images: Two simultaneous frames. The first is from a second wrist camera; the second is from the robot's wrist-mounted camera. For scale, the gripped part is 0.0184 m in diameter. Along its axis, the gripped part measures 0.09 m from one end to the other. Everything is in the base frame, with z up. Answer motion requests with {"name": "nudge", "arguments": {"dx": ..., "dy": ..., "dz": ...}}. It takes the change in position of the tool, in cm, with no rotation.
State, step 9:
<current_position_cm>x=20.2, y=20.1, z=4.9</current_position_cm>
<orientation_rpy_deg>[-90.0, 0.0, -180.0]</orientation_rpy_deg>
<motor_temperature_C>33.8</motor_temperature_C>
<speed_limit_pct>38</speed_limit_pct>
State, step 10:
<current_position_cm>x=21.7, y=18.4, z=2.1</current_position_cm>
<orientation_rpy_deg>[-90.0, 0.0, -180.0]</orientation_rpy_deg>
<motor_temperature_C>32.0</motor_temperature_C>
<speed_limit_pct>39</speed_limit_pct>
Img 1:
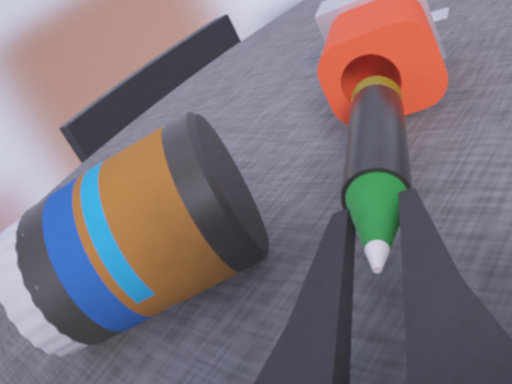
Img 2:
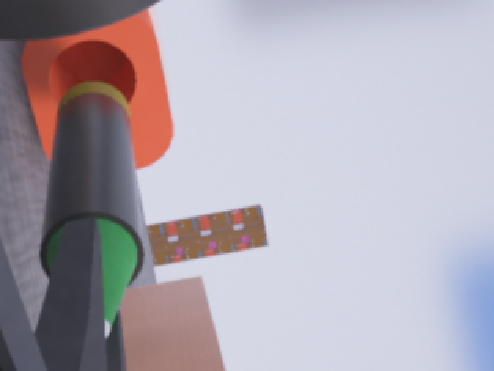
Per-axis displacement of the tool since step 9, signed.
x=1.5, y=-1.7, z=-2.8
